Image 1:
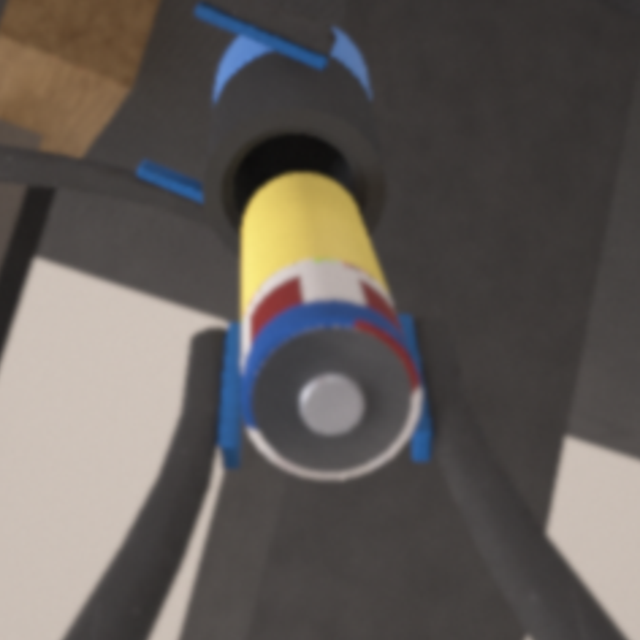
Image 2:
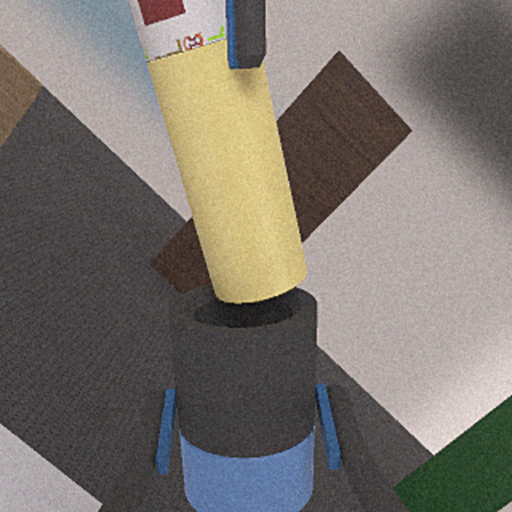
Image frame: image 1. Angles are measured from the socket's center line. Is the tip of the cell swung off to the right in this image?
No.
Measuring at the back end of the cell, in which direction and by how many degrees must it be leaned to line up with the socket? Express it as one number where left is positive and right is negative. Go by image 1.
+2°
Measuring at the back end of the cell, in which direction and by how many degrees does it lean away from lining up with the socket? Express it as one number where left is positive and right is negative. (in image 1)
-2°
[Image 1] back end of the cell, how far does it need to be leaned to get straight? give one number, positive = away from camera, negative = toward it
+13°
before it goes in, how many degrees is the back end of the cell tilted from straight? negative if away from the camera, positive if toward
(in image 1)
+13°
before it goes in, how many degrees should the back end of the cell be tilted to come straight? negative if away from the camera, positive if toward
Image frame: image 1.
-13°
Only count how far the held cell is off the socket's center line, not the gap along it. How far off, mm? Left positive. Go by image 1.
-1.3 mm
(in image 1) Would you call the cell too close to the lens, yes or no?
No
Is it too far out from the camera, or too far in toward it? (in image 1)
Too far out from the camera, 5.2 mm.
